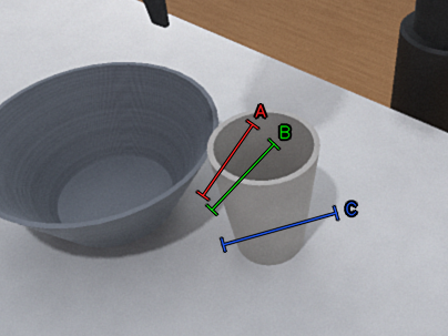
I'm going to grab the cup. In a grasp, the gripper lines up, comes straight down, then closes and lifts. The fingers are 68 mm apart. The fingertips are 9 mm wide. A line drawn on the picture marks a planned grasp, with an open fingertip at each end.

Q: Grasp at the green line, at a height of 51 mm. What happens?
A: It's held firmly, and lifts cleanly.
